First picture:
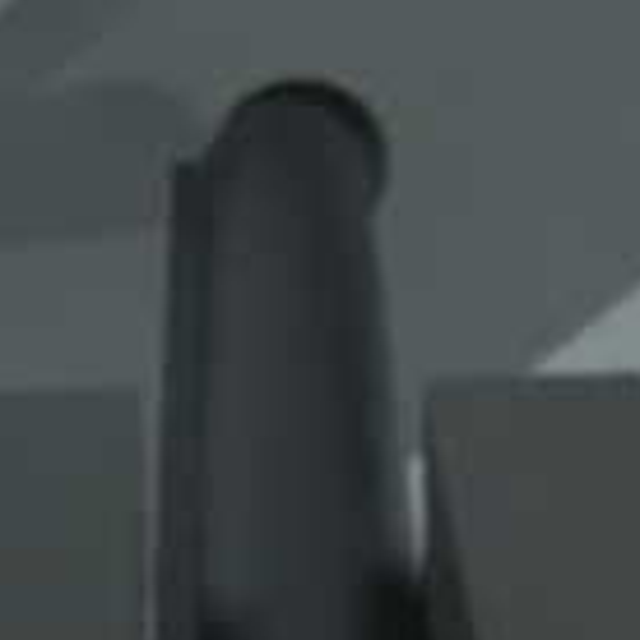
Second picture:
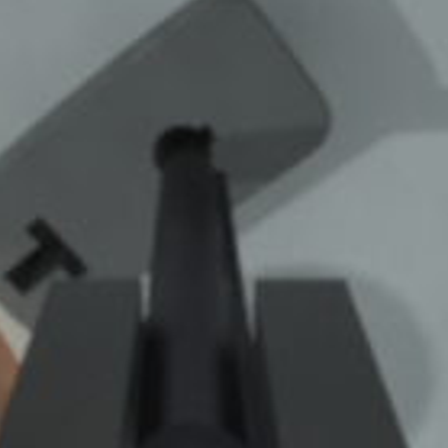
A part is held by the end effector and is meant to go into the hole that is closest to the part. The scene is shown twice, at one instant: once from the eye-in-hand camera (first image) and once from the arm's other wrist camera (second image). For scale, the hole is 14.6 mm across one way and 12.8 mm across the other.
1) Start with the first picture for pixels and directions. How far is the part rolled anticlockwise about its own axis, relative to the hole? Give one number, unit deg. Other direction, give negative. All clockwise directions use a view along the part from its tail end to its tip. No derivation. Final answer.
-38
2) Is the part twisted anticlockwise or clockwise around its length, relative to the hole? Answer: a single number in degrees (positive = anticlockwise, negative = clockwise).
-38
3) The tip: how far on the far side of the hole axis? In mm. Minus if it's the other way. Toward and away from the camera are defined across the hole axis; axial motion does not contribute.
-2.1
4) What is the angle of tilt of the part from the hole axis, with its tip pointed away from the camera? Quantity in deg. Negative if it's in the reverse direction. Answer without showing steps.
-1
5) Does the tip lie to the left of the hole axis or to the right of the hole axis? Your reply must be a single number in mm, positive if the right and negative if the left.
-1.3
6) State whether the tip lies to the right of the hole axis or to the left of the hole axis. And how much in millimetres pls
1.3 mm left
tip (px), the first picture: [283, 178]
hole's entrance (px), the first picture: [299, 164]
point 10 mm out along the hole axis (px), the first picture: [305, 207]
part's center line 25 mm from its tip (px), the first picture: [291, 311]
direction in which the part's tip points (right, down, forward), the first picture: [-0.02, -0.24, 0.97]
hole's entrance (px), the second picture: [182, 154]
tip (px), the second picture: [188, 177]
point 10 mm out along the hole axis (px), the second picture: [181, 168]
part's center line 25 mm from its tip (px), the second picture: [188, 221]
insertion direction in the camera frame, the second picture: [-0.08, -0.51, 0.86]
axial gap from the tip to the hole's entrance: 9.5 mm
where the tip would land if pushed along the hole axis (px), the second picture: [189, 162]
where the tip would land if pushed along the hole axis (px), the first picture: [278, 138]
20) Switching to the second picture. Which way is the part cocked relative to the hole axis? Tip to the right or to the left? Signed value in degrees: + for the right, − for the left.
-1
